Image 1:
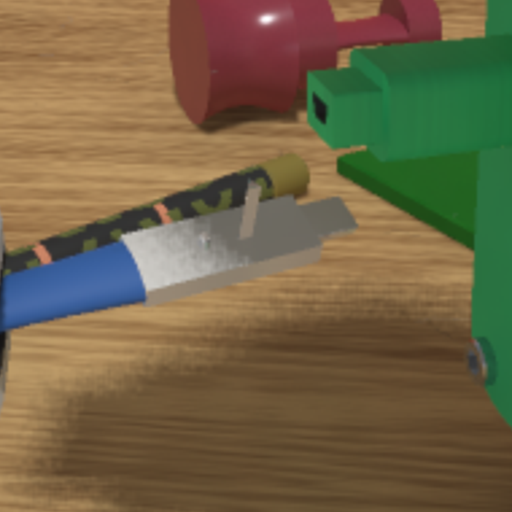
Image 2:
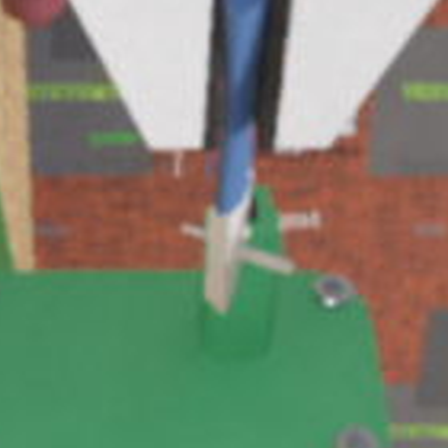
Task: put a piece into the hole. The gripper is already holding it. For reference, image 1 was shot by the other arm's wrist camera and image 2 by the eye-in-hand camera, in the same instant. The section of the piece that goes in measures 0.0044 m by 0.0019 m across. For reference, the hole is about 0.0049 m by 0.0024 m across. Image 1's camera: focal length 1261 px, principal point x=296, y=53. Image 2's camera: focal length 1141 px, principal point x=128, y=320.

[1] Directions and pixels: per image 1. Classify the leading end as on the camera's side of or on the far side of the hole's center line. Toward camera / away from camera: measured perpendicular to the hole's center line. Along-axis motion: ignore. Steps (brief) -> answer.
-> Image 1: leading end at x=347, y=217, hole at x=319, y=109
Image 2: leading end at x=222, y=297, hole at x=247, y=208
Let g be the gap along the axis, d the offset away from image 1's camera, and s the offset downward in image 1
s ≈ 11.2 mm
In image 1 it looks -1.5 mm out along the axis: 0.95 g + 0.3 d - 0.01 s = -1.5
In image 2 it looks -1.7 mm across the axis (right is positive): -0.53 d - 0.85 s = -1.7
Solving: g = 3.2 mm, d = -14.8 mm
Final answer: Camera's side
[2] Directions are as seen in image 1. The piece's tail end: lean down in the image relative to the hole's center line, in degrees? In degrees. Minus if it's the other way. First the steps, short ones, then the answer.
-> Leading end at x=347, y=217
30 mm back along its center line: x=44, y=293
If it were straight, that would be at x=32, y=259
The difference has a component of 31.9 px down in the image
At about 11.46 px/mm, that's 31.9 / 11.46 = 2.8 mm
Its tail end leans asin(2.8 / 30) = 5° that way, so its leading end points up in the image
Final answer: 5
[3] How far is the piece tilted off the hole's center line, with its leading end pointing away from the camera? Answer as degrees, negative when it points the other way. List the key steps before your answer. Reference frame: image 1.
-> If it were straight, the piece would be seen about 72° from end-on
It's seen about 64° from end-on
Its tail end leans 72 - 64 = 8° towards the camera, so its leading end points away from the camera
Final answer: 8
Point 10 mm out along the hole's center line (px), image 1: x=231, y=119
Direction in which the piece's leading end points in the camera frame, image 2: [0.03, 0.49, 0.87]
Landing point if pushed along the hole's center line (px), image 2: x=220, y=313
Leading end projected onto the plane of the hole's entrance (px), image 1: x=378, y=212
